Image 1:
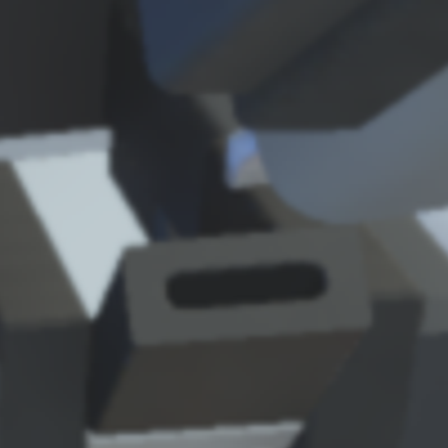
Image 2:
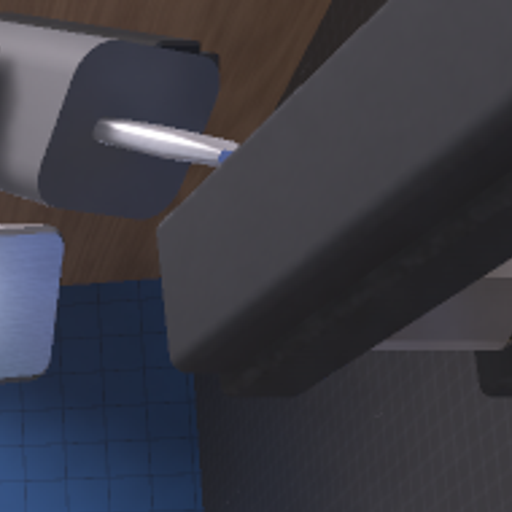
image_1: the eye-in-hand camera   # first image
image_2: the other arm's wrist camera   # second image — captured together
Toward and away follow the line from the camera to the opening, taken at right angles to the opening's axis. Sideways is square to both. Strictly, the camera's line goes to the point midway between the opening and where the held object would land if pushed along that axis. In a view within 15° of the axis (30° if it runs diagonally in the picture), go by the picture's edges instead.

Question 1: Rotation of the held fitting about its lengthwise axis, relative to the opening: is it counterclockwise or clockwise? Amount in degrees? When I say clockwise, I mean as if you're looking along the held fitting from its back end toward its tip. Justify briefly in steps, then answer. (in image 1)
Across its tip, its midline runs from [258, 165] to [263, 183]
Matched to the opening, that would run from [260, 165] to [262, 183]
So it's rolled about 10° counterclockwise
Answer: 10° counterclockwise
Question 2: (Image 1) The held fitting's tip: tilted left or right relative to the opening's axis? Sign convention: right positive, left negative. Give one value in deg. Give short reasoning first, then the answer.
Tip at [261, 174]
10 mm back along its center line: [355, 106]
If it were straight, that would be at [302, 91]
The difference has a component of 54.4 px right
At about 18.7 px/mm, that's 54.4 / 18.7 = 2.9 mm
Its back end leans asin(2.9 / 10) = 17° that way, so its tip points left
Answer: -17
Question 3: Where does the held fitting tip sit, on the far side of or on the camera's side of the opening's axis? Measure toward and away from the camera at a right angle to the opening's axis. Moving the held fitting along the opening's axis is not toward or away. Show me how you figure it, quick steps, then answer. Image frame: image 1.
Image 1: tip at [261, 174], opening at [244, 285]
Image 2: tip at [236, 158], opening at [294, 210]
Let g be the gap along the axis, d the offset away from image 1's camera, and s the offset to the right in image 1
s ≈ -2.2 mm
In image 1 it looks 6.5 mm out along the axis: 0.47 g + 0.88 d + 0.01 s = 6.5
In image 2 it looks -1.0 mm across the axis (down is positive): -0.55 d + 0.84 s = -1.0
Solving: g = 16.8 mm, d = -1.5 mm
Answer: Camera's side
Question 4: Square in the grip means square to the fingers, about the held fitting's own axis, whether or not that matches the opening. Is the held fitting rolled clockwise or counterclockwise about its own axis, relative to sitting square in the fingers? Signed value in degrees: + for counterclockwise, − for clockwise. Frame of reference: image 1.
8
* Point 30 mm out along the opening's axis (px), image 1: [368, 54]
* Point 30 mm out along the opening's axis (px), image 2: [156, 119]
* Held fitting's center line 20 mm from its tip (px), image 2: [101, 126]
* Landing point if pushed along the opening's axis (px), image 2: [322, 213]
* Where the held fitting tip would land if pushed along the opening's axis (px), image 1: [201, 293]
